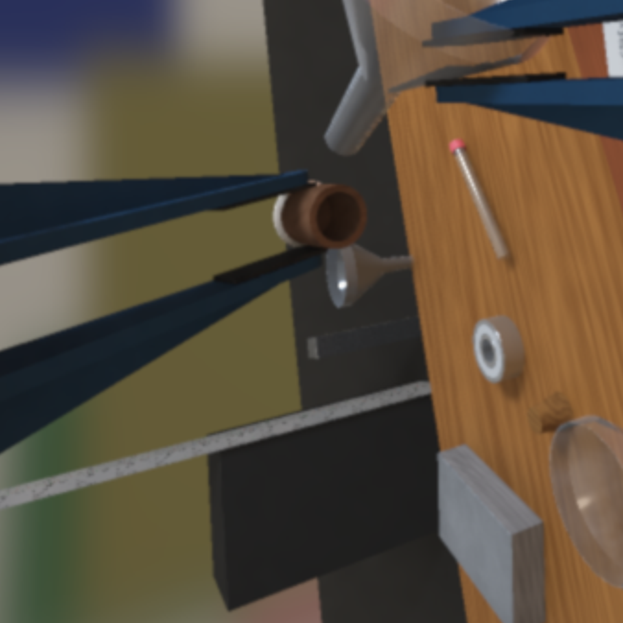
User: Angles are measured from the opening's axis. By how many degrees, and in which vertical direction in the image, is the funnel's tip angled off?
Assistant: 34° down
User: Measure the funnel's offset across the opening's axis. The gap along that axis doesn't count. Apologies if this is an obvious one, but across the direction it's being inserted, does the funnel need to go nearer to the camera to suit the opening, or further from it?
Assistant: further
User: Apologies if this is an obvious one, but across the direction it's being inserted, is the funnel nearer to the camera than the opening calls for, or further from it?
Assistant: nearer
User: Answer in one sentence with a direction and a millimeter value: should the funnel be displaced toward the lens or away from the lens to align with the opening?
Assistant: It should be displaced 1.6 mm away from the lens.
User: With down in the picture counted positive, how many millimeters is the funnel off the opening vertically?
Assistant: -22.4 mm
